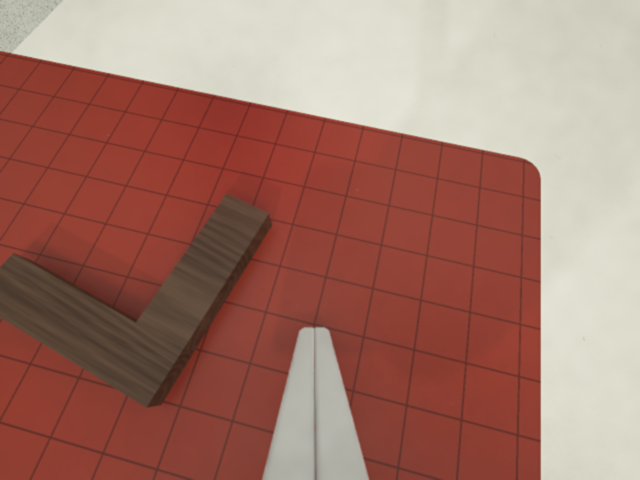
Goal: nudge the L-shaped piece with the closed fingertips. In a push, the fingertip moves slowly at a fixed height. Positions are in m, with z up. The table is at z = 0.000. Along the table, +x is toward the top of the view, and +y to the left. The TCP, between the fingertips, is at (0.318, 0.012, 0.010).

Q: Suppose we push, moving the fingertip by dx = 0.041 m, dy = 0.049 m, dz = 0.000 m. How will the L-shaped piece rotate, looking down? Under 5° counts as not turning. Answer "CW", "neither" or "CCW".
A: CCW

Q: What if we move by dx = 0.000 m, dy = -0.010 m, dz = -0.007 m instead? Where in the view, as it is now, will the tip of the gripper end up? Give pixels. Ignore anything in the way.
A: (334, 332)

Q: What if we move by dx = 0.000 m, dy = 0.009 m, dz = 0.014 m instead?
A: (293, 325)

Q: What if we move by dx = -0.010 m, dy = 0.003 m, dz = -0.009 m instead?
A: (307, 353)
